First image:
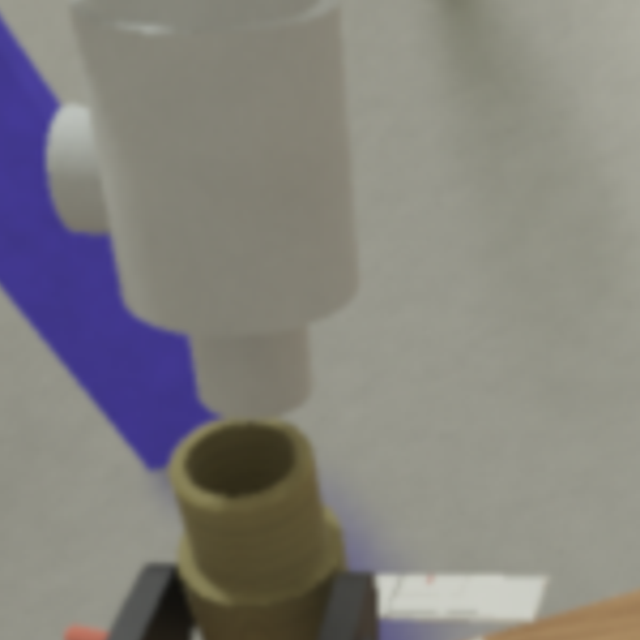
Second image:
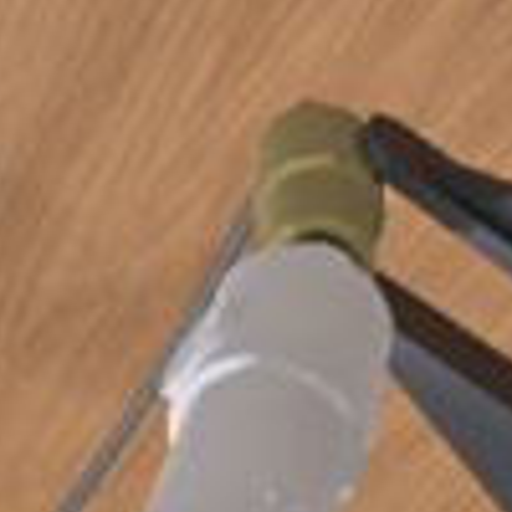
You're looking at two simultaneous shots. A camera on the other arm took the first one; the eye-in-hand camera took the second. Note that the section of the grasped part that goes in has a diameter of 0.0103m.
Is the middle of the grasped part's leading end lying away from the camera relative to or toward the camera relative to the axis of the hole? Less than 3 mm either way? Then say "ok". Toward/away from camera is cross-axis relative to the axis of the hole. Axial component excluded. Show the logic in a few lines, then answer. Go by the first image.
The first image: tip at x=257, y=393, hole at x=241, y=458
The second image: tip at x=318, y=280, hole at x=320, y=268
Let g be the gap along the axis, d the offset away from the first image's camera, and s the offset to the right in the first image
s ≈ 2.7 mm
In the first image it looks 5.5 mm out along the axis: 0.76 g + 0.65 d - 0.01 s = 5.5
In the second image it looks -0.3 mm across the axis (right is positive): -0.97 d + 0.23 s = -0.3
Solving: g = 6.5 mm, d = 0.9 mm
Final answer: ok
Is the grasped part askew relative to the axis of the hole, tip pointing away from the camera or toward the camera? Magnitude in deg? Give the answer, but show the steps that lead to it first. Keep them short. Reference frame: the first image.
Tip at x=257, y=393
30 mm back along its center line: x=212, y=47
If it were straight, that would be at x=191, y=75
The difference has a component of 32.5 px away from the camera
At about 6.17 px/mm, that's 32.5 / 6.17 = 5.3 mm
Its rear end leans asin(5.3 / 30) = 10° that way, so its tip points toward the camera
Final answer: Toward, 10°
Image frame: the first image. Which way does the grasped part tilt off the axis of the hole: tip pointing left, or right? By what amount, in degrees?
Left, 4°
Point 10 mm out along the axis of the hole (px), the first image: x=221, y=373
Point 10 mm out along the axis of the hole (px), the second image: x=320, y=319
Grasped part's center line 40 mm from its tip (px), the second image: x=255, y=479
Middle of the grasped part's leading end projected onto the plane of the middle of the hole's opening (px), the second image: x=317, y=248
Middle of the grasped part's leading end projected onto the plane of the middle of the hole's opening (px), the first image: x=268, y=446
